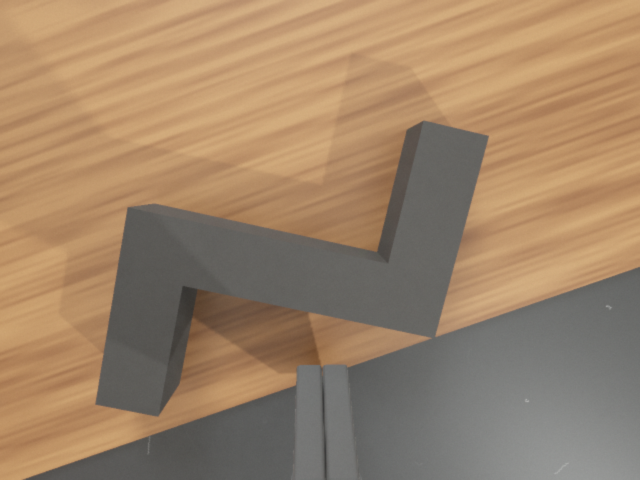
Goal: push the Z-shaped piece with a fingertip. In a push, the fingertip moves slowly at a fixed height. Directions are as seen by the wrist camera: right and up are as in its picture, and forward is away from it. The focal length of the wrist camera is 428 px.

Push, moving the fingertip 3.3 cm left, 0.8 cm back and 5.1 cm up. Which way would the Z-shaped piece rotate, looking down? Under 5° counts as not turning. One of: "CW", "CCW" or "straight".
CW
